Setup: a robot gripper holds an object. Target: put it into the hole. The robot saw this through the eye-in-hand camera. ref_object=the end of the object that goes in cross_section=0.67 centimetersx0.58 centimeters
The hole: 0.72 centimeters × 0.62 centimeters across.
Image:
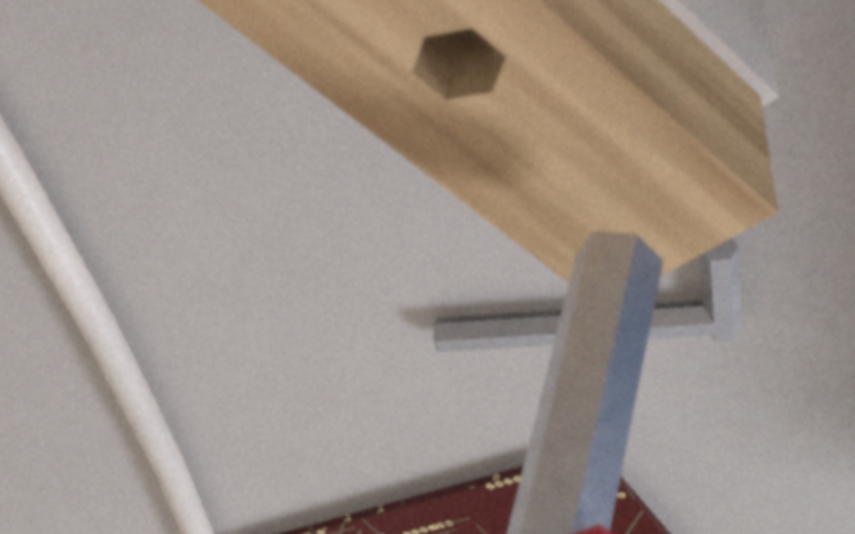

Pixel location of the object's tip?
[620, 252]

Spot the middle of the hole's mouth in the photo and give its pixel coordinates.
[458, 65]

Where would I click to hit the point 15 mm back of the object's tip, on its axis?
[582, 422]

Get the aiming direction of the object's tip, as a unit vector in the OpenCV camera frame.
[0.27, -0.78, 0.56]

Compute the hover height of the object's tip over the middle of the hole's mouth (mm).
6.6

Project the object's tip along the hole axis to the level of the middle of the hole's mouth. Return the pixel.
[617, 191]

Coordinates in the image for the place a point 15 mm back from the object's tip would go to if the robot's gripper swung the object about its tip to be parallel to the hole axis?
[626, 413]

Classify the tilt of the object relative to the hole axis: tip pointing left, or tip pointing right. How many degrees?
11 degrees right

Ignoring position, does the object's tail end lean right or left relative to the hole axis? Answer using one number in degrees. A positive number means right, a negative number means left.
-11

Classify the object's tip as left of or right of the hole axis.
right

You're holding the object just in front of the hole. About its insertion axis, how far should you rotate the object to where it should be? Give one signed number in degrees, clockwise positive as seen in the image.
-3°

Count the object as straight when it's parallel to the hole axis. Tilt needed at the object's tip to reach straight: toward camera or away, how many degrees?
Away, 7°

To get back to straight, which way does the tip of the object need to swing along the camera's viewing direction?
Away from the camera

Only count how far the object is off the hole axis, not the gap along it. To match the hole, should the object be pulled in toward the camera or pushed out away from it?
Pulled in
